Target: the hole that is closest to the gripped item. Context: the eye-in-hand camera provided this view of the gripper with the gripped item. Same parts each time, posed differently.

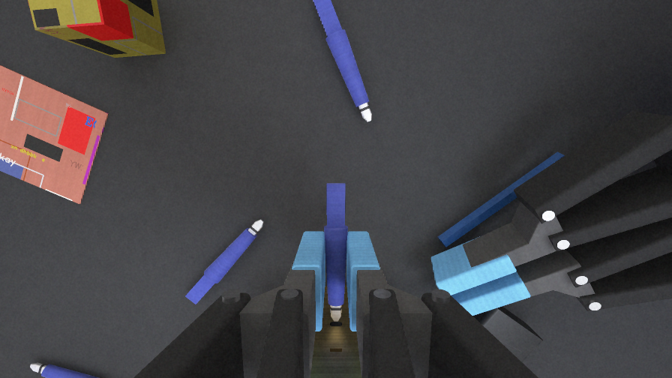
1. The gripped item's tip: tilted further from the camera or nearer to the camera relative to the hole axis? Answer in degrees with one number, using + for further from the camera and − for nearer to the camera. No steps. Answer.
0
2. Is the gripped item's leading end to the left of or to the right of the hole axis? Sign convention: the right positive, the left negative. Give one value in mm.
0
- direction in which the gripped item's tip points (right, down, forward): [0.00, 0.98, 0.18]

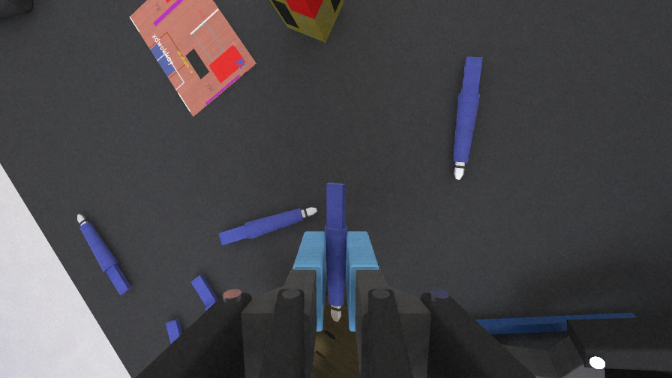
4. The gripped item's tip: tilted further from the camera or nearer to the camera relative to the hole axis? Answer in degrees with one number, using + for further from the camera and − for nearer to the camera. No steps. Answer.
+14
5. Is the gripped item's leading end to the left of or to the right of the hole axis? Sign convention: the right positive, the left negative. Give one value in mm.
-1
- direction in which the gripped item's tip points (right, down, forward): [0.00, 0.98, 0.18]

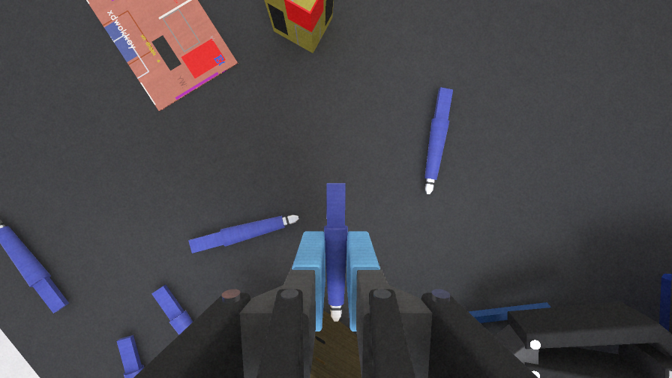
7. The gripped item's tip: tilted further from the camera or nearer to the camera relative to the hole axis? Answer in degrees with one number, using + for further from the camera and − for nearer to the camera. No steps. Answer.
+21
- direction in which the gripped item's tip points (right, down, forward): [0.00, 0.98, 0.18]

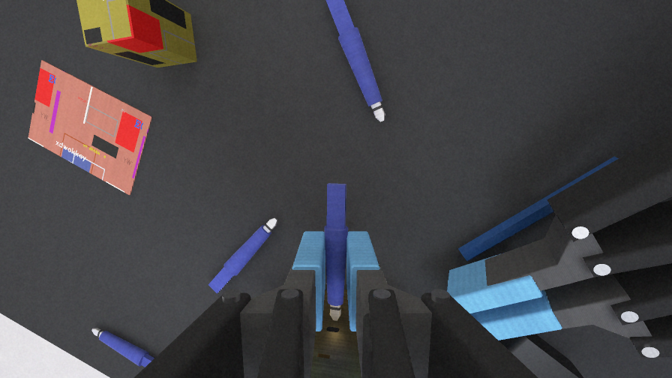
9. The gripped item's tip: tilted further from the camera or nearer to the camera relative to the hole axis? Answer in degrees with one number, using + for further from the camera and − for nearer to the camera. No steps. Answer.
+2
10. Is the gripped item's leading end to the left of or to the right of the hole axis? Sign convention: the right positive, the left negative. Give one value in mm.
+1
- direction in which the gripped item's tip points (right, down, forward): [-0.01, 0.98, 0.21]

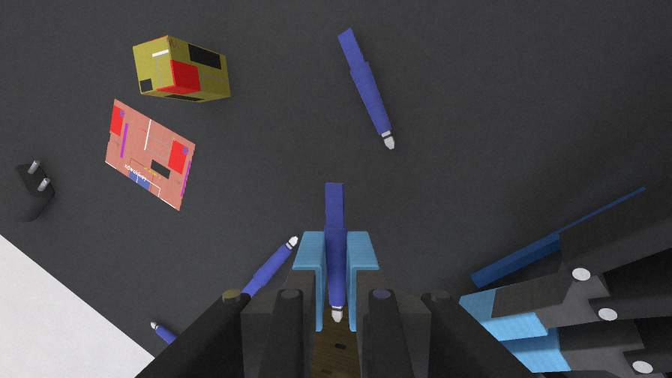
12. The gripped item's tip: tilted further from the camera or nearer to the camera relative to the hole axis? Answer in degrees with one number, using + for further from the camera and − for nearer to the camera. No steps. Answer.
0
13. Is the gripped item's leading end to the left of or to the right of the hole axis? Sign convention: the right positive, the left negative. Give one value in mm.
-1
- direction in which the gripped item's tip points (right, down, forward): [0.02, 0.99, 0.16]

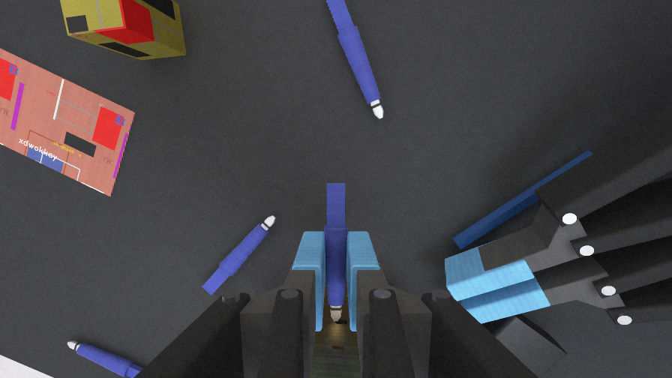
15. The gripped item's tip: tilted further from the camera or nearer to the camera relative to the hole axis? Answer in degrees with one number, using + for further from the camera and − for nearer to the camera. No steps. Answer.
0
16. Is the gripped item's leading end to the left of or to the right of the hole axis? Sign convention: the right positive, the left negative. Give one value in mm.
-2
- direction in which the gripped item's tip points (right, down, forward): [0.00, 0.98, 0.18]

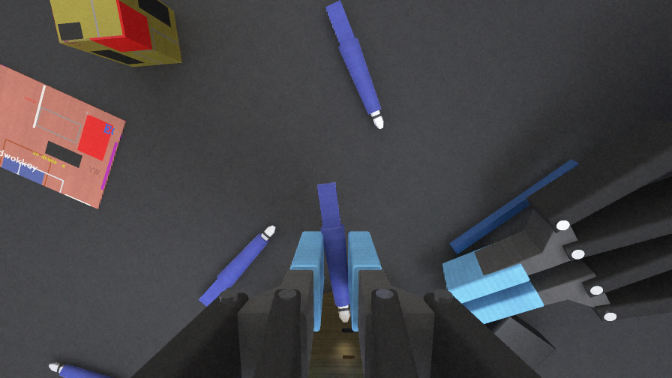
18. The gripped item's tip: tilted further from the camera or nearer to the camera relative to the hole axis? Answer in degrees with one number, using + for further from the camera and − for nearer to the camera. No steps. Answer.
-2
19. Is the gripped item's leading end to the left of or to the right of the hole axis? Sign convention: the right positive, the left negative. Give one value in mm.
-1
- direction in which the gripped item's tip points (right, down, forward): [0.13, 0.98, 0.14]

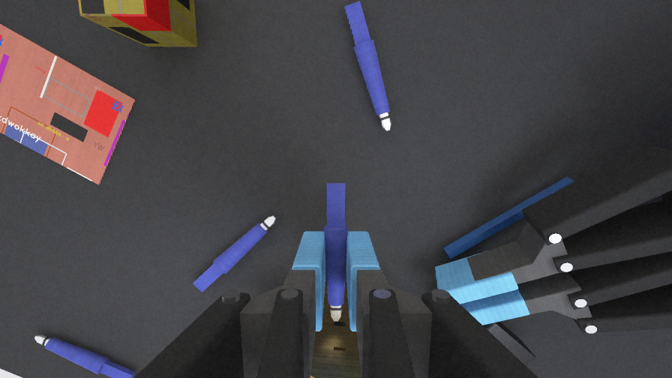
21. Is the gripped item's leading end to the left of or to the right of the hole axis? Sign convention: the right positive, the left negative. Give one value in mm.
-2
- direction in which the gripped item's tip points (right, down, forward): [0.00, 0.98, 0.18]
